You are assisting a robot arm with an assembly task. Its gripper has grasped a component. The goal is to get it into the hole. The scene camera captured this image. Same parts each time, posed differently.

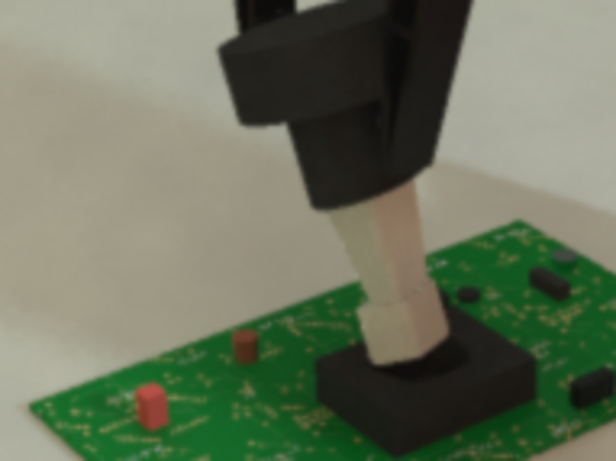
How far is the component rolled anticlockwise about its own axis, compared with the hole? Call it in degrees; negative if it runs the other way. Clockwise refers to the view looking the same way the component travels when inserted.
23.0
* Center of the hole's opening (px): [425, 358]
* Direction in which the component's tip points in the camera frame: [0.28, 0.94, 0.22]
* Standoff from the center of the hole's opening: 3.1 mm

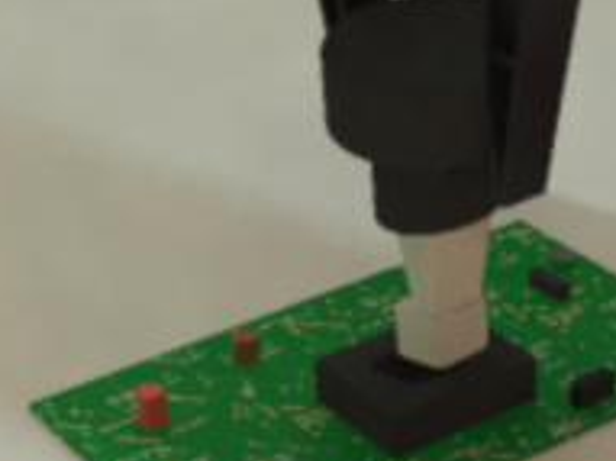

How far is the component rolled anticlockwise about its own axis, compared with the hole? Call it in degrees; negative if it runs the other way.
0.0
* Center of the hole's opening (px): [425, 358]
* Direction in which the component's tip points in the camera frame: [0.06, 0.85, 0.53]
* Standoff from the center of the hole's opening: 3.8 mm

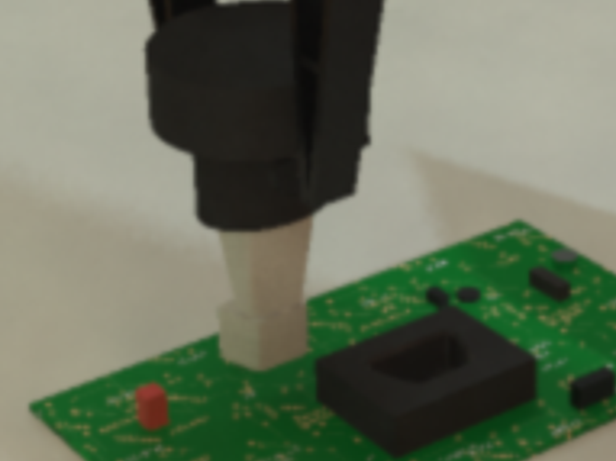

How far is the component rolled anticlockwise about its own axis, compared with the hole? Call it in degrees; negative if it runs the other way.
0.0
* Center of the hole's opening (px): [425, 358]
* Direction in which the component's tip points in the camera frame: [0.02, 0.88, 0.47]
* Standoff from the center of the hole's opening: 0.3 mm
